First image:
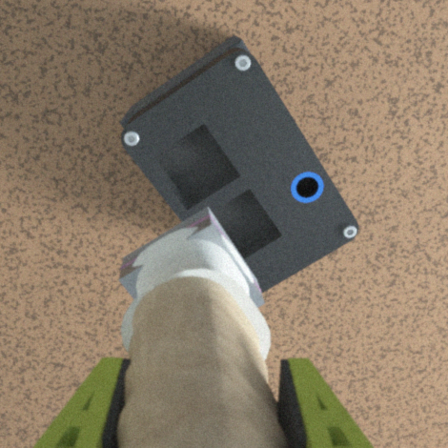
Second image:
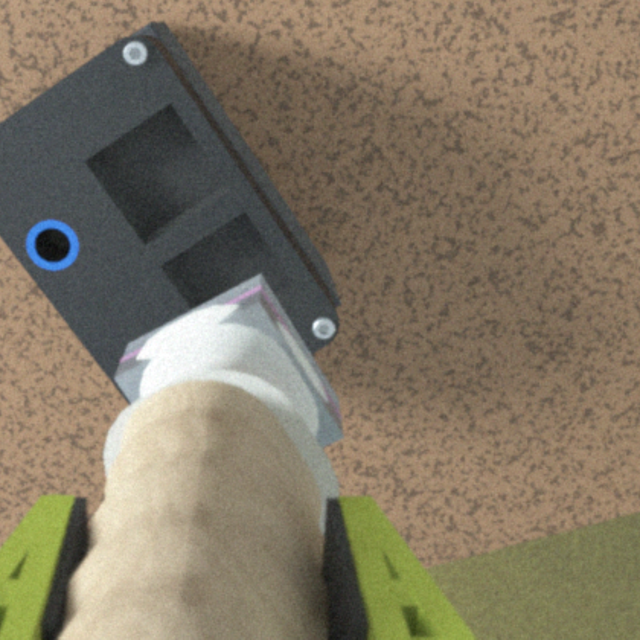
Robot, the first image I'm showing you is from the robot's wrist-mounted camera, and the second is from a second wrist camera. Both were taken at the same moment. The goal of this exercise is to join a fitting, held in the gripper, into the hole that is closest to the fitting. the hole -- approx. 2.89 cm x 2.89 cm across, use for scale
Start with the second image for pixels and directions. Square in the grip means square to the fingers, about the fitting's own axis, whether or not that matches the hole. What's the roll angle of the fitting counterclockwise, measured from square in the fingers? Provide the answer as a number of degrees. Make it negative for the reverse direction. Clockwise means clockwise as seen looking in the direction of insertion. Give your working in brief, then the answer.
Across its tip, its midline runs from x=173, y=397 to x=296, y=335
Square in the fingers, that would run from x=162, y=363 to x=306, y=370
So it's rolled about 32° counterclockwise
Answer: 32

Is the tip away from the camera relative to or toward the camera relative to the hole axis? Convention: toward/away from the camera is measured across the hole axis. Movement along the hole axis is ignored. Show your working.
The second image: tip at x=233, y=367, hole at x=230, y=279
The first image: tip at x=191, y=266, hole at x=195, y=168
Let g be the gap along the axis, d the offset away from the second image's camera, and s the offset to the right in the second image
s ≈ 1.2 mm
In the second image it looks 16.3 mm out along the axis: 0.35 g + 0.94 d - 0.01 s = 16.3
In the first image it looks 29.2 mm out along the axis: 0.33 g - 0.94 d - 0.01 s = 29.2
Solving: g = 66.9 mm, d = -7.6 mm
Answer: toward

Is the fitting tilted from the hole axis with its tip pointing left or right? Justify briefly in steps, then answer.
Tip at x=233, y=367
50 mm back along its center line: x=209, y=581
If it were straight, that would be at x=230, y=569
The difference has a component of 20.4 px left
At about 8.4 px/mm, that's 20.4 / 8.4 = 2.4 mm
Its tail end leans asin(2.4 / 50) = 3° that way, so its tip points right
Answer: right

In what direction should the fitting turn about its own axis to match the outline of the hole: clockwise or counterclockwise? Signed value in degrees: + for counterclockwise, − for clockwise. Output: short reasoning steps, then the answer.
Across its tip, its midline runs from x=173, y=397 to x=296, y=335
Matched to the hole, that would run from x=175, y=400 to x=294, y=332
So it's rolled about 3° clockwise
Answer: 3

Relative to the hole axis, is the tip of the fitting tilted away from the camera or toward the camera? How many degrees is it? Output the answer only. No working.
toward, 2°

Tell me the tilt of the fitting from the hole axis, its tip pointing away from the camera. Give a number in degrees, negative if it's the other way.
-2
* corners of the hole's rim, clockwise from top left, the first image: x=148, y=160, x=204, y=123, x=240, y=176, x=187, y=210
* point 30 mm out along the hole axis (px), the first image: x=195, y=195
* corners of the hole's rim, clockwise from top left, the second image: x=159, y=266, x=245, y=211, x=301, y=293, x=216, y=345
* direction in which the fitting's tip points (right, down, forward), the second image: [0.06, -0.25, 0.96]
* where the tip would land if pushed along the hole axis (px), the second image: x=235, y=254
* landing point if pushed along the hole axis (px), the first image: x=192, y=184

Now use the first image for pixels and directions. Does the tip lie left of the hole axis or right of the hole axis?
left

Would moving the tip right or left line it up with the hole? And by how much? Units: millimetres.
right, 1.2 mm

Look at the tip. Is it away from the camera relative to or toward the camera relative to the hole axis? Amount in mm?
away, 7.6 mm
